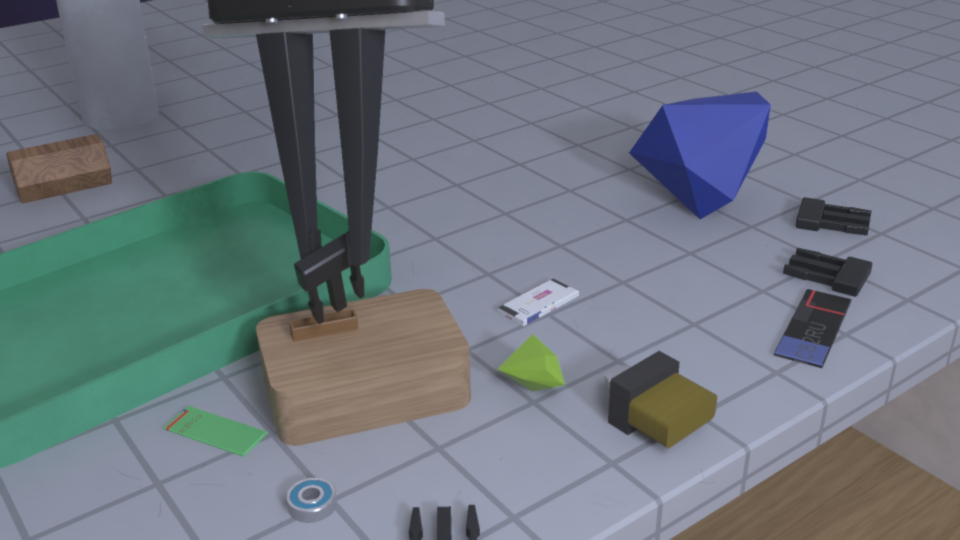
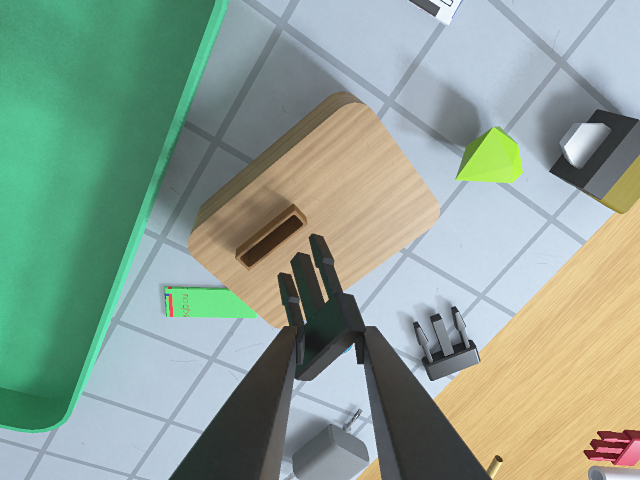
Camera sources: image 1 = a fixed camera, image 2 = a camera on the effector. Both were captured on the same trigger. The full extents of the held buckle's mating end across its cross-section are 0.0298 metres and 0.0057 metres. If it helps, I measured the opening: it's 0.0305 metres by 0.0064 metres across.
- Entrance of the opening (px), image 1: [323, 318]
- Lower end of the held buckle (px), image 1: [339, 306]
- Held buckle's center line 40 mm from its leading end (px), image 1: [329, 256]
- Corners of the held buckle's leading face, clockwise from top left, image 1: [312, 317], [358, 288], [365, 296], [319, 324]
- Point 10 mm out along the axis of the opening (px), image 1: [321, 301]
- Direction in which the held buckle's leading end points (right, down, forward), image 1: [0.00, 0.60, 0.80]
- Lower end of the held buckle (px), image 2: [299, 257]
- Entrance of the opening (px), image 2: [271, 241]
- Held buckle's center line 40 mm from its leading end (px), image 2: [325, 345]
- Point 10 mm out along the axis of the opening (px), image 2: [271, 252]
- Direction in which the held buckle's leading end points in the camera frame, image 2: [-0.25, -0.72, 0.65]
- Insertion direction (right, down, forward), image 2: [-0.11, -0.45, 0.89]
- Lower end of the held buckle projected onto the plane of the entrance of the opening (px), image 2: [297, 244]
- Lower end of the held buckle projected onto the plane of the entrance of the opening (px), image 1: [341, 324]

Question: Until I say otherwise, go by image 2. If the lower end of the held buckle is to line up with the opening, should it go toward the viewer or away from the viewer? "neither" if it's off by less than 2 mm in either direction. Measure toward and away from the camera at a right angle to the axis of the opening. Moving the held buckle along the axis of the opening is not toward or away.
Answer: Toward

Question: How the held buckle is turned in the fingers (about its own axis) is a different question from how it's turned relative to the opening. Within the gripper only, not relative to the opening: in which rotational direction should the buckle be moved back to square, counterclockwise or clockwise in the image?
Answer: Counterclockwise

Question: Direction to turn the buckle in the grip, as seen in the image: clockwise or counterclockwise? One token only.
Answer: counterclockwise

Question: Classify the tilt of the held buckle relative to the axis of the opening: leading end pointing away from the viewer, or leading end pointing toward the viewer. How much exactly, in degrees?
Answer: Toward, 21°

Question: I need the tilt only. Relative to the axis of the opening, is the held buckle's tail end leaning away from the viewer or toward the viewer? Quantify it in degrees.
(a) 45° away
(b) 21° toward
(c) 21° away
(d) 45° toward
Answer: c

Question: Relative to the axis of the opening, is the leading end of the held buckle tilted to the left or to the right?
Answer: Left

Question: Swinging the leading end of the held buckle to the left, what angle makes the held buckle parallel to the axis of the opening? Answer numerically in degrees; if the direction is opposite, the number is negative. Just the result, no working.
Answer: -8

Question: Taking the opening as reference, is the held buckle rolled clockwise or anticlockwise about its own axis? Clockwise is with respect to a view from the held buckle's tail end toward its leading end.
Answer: Anticlockwise

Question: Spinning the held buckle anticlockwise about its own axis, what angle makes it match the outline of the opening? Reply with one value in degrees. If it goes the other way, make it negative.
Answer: -21

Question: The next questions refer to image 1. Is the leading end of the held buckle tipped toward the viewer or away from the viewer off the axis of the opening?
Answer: Away

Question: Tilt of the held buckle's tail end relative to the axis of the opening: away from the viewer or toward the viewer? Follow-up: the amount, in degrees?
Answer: Toward, 22°
